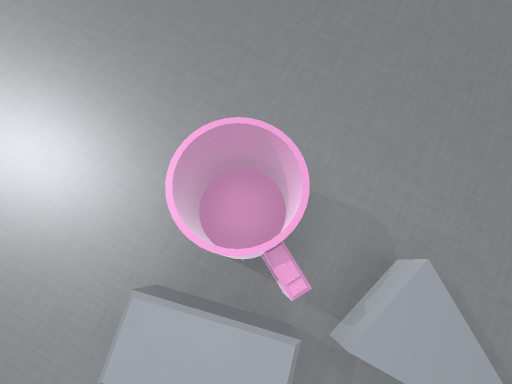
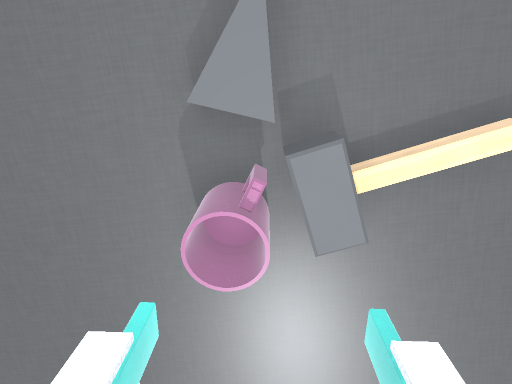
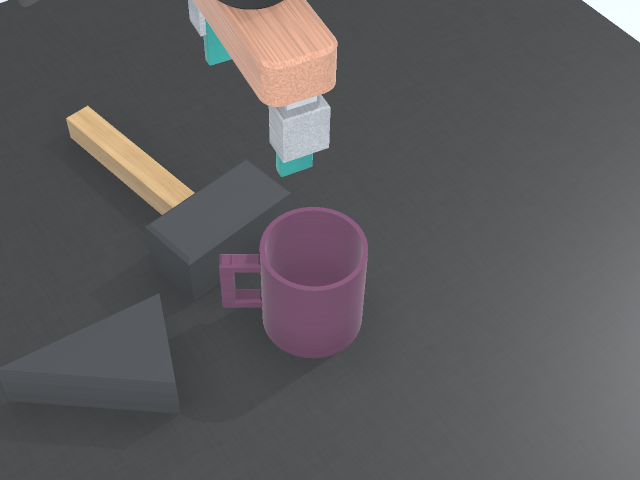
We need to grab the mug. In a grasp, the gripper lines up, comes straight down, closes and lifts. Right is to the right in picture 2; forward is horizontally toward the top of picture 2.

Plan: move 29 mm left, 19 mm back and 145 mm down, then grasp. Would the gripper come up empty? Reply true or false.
false

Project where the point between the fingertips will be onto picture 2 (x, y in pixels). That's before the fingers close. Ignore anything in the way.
(230, 227)
